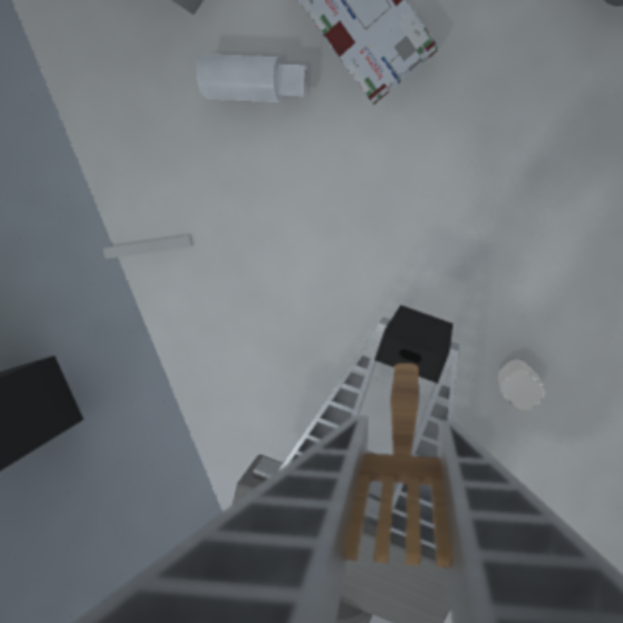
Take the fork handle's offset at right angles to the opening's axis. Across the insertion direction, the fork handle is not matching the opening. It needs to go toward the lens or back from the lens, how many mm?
Back from the lens, 4.3 mm.

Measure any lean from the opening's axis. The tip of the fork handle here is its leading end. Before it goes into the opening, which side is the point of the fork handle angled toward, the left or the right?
It's angled toward the left.

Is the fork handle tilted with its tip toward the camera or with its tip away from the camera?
It's tilted 5° with its tip away from the camera.

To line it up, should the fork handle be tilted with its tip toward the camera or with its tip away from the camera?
Tilt it 5° with its tip toward the camera.

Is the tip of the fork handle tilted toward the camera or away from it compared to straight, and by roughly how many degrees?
Away from the camera, 5°

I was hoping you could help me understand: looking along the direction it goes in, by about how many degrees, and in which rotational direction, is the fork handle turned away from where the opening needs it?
16° counterclockwise

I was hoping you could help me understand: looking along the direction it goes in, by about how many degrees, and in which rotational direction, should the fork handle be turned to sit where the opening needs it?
16° clockwise
